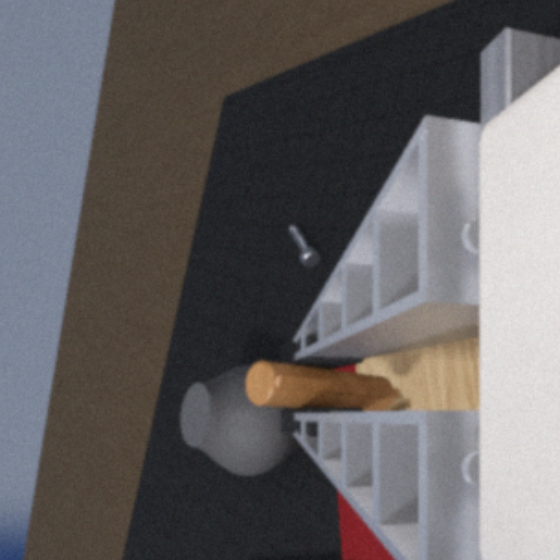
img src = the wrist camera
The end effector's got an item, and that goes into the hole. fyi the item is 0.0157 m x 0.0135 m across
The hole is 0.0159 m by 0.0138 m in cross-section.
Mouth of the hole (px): [392, 407]
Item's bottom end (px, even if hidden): [379, 394]
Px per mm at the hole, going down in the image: 2.4
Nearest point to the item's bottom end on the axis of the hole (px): [355, 401]
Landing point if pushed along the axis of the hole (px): [416, 400]

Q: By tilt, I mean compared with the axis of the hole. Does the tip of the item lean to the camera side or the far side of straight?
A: It leans to the far side, by 5°.

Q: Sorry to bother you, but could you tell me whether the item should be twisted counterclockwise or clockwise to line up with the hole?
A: Counterclockwise

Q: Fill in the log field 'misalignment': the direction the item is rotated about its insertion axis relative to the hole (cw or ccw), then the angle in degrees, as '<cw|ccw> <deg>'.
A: cw 11

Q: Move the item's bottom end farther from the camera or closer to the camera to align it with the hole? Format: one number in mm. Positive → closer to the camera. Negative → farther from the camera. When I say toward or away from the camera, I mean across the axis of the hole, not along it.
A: -11.6
